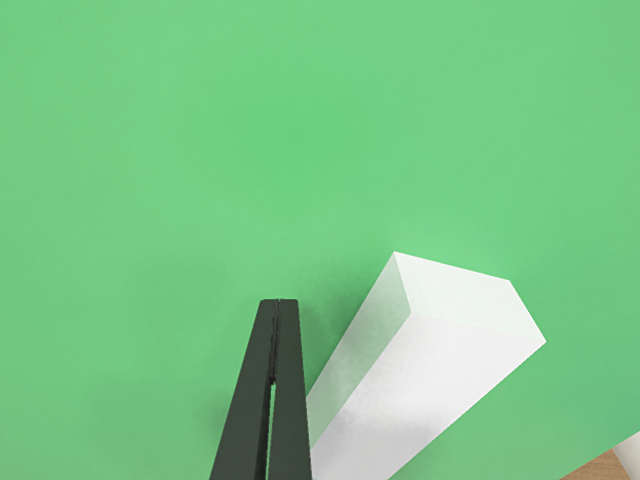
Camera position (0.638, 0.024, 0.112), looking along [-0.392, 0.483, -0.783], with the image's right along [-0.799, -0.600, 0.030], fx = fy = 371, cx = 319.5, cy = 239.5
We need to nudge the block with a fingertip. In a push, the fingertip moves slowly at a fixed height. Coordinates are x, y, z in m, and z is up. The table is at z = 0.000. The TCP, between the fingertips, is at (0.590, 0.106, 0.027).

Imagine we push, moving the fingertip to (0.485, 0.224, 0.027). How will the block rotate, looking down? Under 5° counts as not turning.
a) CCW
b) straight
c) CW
a
